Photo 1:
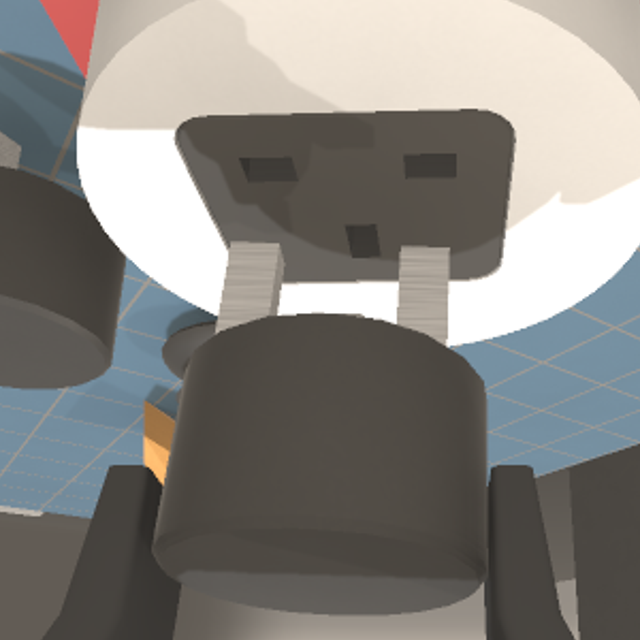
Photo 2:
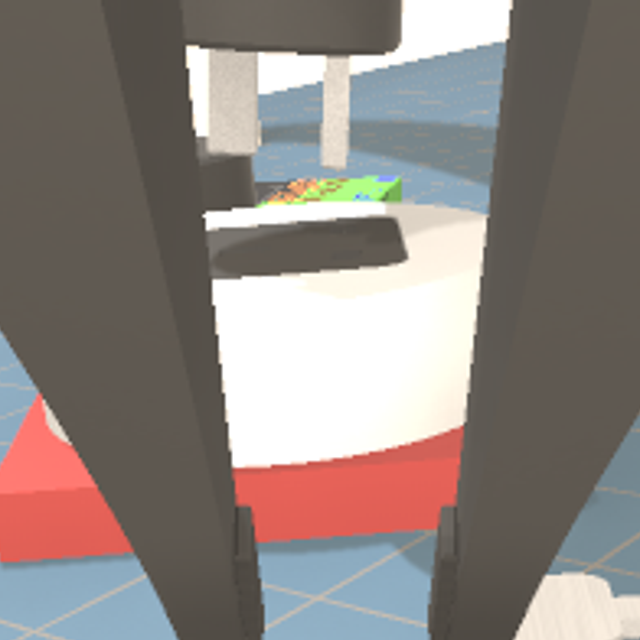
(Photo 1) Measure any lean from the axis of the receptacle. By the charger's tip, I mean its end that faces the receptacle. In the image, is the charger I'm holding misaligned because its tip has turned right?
Yes
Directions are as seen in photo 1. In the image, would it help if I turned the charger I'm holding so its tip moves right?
No
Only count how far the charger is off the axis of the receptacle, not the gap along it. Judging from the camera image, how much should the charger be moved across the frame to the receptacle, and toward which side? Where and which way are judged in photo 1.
1 mm toward the right
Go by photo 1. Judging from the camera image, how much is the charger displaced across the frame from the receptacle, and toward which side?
1 mm toward the left
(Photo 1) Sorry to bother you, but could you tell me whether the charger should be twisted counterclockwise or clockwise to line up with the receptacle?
Counterclockwise
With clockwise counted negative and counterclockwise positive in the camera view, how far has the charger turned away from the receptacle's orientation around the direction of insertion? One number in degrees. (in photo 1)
-2°
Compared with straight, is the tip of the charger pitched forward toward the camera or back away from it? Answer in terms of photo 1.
The tip is pitched back away from the camera.
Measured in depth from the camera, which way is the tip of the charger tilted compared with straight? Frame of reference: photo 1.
Away from the camera
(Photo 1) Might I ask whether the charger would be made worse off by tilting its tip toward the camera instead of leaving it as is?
No
